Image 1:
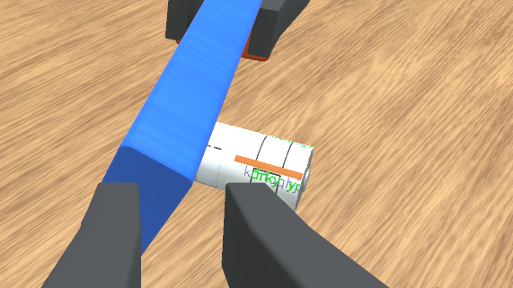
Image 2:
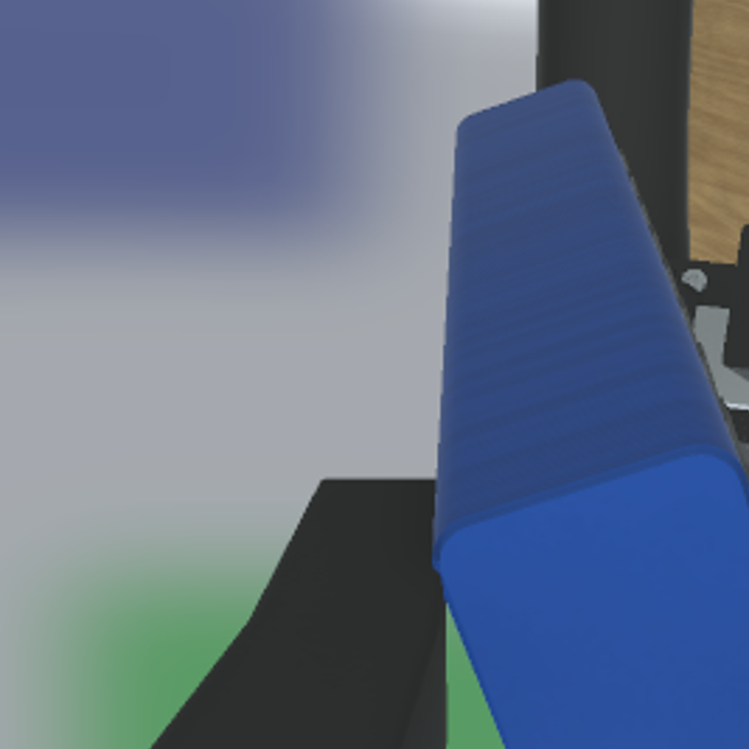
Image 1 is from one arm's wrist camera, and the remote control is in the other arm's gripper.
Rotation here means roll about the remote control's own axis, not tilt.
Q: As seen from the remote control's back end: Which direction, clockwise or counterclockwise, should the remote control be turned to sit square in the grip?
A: clockwise
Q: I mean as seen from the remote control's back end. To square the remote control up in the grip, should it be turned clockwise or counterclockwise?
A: clockwise
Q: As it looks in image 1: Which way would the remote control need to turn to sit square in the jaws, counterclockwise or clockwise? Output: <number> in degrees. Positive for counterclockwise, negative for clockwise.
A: 19
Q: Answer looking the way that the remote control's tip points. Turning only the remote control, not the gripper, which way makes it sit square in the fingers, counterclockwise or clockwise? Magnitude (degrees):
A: clockwise, 19°
